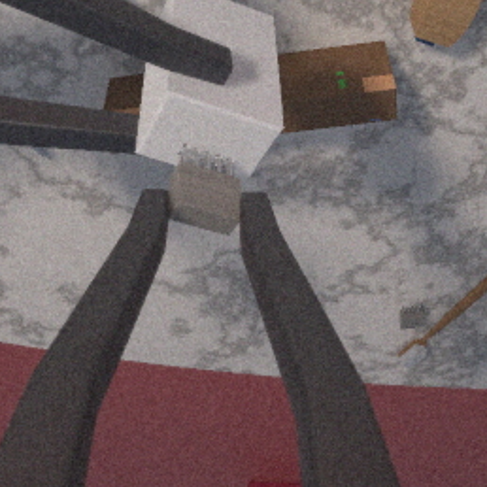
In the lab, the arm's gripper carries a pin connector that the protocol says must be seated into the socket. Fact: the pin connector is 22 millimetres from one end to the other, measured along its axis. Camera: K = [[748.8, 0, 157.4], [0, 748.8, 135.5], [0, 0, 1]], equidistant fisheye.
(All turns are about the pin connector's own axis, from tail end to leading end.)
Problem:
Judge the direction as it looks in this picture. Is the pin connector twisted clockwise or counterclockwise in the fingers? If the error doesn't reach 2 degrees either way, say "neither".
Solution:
Clockwise
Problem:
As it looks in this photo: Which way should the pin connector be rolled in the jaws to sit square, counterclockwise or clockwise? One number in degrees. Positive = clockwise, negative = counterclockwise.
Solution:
-21.8
